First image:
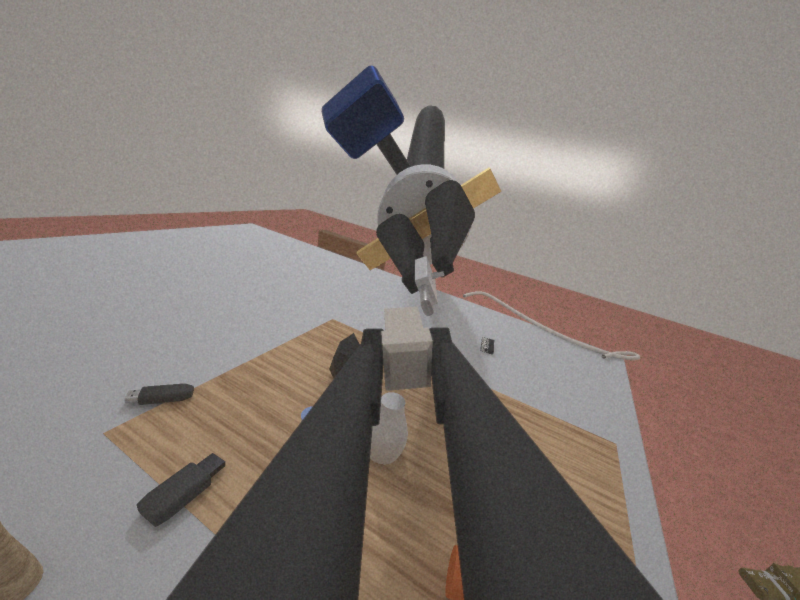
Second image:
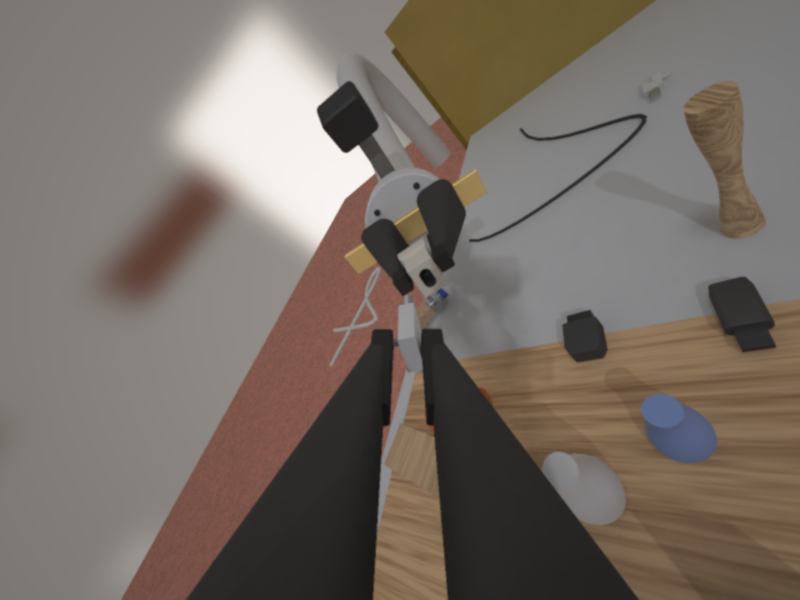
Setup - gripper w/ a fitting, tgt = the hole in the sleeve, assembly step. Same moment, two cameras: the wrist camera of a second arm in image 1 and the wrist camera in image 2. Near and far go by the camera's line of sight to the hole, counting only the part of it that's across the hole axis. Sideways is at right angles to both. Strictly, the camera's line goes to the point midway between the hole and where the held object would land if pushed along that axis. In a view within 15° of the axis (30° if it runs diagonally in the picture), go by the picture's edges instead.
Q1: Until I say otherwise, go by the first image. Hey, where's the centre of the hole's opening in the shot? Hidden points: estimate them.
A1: (401, 325)
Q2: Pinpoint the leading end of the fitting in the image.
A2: (427, 308)
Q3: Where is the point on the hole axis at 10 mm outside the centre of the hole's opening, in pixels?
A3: (399, 312)
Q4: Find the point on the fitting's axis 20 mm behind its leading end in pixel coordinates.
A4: (426, 286)
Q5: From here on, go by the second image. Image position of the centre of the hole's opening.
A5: (427, 278)
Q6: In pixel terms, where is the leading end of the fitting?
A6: (409, 302)
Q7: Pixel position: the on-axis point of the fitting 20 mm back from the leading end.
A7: (410, 327)
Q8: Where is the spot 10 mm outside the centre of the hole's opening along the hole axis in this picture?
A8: (431, 286)
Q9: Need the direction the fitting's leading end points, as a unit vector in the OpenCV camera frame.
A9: [0.00, -0.51, 0.86]
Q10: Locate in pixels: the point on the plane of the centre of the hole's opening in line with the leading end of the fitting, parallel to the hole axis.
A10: (406, 291)
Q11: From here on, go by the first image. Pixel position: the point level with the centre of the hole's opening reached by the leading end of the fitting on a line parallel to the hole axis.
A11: (431, 323)
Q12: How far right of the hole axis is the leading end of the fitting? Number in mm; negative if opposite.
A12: 12.1
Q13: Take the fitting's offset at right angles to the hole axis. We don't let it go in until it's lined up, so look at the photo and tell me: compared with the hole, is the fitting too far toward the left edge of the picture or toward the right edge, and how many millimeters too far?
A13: Toward the right edge, 12.1 mm
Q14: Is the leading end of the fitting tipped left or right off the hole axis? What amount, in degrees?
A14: 8 degrees left
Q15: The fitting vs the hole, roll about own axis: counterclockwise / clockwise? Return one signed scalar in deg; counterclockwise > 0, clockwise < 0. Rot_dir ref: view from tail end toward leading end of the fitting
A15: -19
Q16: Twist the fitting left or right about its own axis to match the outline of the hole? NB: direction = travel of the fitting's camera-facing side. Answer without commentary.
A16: right
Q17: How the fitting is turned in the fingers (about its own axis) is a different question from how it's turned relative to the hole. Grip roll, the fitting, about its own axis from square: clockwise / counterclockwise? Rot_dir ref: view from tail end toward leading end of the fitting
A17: counterclockwise
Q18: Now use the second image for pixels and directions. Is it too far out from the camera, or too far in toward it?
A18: Too far out from the camera, 2.8 mm.
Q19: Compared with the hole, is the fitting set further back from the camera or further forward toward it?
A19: Further back
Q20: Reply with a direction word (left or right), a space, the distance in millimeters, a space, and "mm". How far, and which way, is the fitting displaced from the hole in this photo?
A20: left 12.0 mm
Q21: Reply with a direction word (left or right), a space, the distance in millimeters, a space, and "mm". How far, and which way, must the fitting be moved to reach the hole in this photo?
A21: right 12.0 mm
